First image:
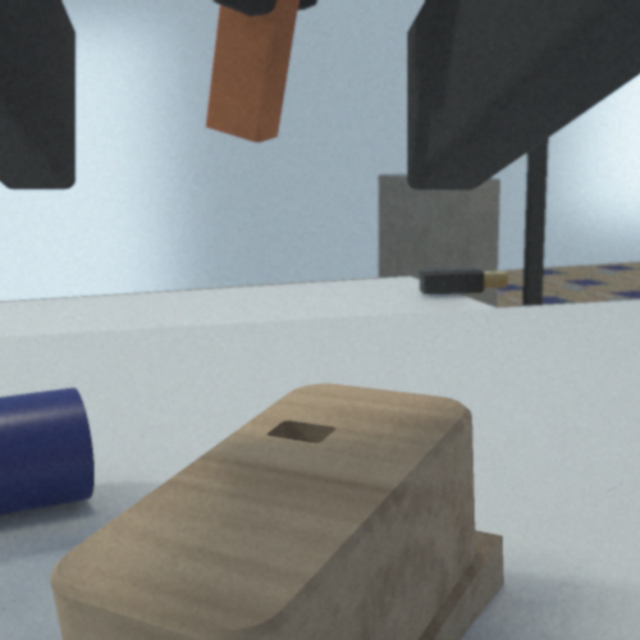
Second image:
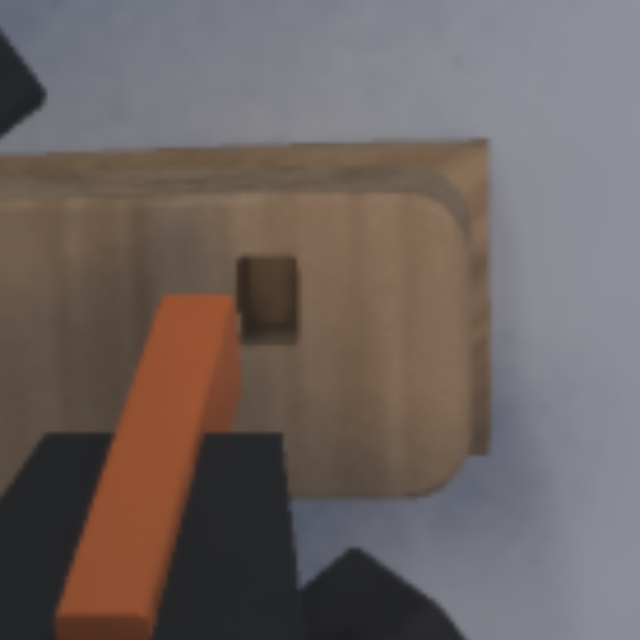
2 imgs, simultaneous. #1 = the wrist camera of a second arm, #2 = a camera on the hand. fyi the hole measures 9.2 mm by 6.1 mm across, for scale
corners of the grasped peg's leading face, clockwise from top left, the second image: [159, 294], [234, 294], [242, 394], [169, 394]
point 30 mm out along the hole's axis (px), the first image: [282, 232]
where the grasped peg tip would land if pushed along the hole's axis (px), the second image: [264, 252]
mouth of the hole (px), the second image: [267, 301]
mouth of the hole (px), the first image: [301, 431]
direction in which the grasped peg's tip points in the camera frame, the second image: [0.00, -0.54, 0.84]
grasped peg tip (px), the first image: [241, 131]
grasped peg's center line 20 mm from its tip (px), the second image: [160, 490]
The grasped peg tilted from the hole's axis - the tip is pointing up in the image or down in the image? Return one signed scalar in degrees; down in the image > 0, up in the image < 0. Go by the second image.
-17.1
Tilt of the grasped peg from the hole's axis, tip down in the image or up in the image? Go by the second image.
up
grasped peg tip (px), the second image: [201, 345]
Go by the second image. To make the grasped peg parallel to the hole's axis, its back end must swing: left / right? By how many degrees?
1.0° right
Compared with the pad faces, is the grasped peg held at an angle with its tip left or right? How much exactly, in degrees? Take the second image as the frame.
0.0°
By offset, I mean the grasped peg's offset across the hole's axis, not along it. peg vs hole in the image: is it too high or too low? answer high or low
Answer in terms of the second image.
high
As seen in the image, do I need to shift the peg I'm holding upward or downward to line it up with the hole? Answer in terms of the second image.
downward
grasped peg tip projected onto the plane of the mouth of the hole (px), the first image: [272, 427]
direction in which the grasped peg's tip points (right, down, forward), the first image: [-0.12, 0.86, 0.49]
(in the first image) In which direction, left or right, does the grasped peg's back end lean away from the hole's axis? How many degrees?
13.9° right
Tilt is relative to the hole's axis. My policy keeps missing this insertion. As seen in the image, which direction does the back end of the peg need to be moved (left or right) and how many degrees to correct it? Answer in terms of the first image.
Left, 13.9 degrees
